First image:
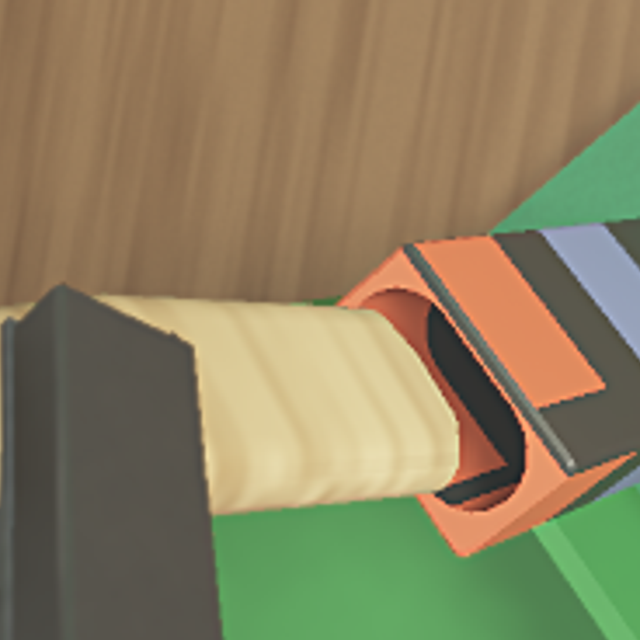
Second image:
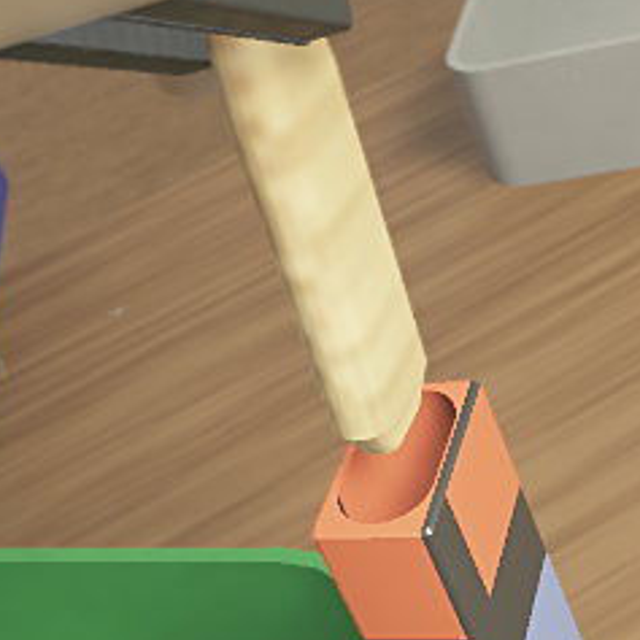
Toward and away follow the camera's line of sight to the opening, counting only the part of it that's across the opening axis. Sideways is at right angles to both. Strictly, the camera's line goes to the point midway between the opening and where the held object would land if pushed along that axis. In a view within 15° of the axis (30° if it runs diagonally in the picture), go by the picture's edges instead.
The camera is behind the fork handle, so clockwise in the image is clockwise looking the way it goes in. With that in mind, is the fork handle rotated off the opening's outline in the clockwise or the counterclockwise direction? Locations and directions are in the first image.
It's rotated off in the clockwise direction.
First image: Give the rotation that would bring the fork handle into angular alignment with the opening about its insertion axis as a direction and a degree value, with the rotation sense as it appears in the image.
anticlockwise 2 deg
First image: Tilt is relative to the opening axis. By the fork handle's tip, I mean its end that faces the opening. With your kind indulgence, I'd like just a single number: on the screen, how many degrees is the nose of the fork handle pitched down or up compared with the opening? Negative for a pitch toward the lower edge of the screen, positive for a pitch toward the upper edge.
-6°
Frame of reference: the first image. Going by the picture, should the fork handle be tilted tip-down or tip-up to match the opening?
tip-up
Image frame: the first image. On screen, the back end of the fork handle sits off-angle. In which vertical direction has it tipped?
Up
